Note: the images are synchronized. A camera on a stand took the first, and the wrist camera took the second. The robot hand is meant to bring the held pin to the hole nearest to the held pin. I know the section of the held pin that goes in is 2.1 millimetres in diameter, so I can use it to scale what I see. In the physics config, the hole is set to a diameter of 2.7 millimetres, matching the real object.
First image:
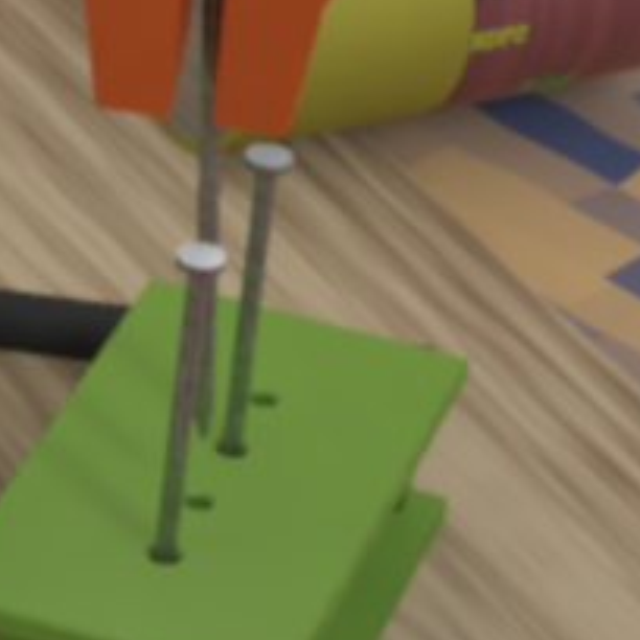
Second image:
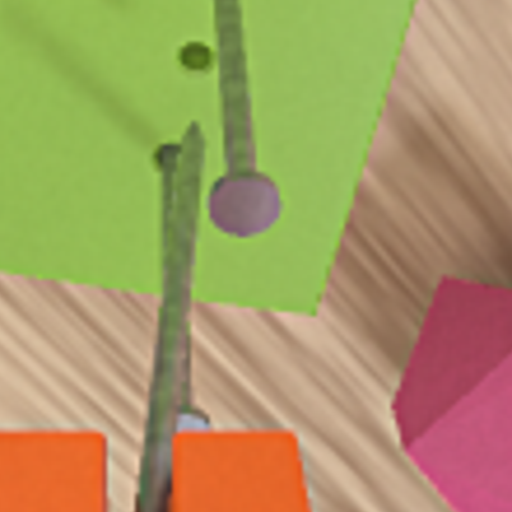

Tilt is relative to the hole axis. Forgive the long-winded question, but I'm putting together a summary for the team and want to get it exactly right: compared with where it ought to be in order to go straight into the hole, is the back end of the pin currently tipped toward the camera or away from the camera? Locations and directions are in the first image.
Away
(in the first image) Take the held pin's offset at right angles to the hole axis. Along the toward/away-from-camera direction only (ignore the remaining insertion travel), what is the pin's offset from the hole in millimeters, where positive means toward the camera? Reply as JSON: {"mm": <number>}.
{"mm": 1.0}
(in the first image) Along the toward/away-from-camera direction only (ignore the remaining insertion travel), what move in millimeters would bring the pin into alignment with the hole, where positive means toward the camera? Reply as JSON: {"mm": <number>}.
{"mm": -1.0}
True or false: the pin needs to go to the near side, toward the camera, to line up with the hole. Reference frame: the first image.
False
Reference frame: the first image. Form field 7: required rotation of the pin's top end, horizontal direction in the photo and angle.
Right, 5°
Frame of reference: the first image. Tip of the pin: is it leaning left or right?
Right.
